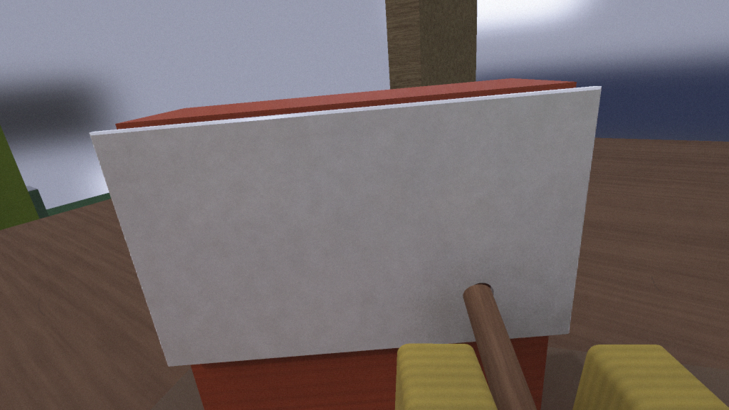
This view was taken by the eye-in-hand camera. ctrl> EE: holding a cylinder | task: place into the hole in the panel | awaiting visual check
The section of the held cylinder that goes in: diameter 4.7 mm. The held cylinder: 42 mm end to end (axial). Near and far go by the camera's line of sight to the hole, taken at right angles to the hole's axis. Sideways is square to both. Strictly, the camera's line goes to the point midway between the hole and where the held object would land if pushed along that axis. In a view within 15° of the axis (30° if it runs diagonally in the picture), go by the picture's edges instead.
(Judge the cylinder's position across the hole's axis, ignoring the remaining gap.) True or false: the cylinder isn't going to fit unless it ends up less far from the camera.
False
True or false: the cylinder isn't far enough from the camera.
True
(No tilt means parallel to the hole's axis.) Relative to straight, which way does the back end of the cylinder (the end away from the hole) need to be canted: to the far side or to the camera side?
Camera side
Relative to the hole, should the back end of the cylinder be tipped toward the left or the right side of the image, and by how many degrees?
Toward the right side, 8 degrees
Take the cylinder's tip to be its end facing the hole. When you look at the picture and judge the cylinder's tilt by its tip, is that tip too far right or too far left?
The tip is too far right.
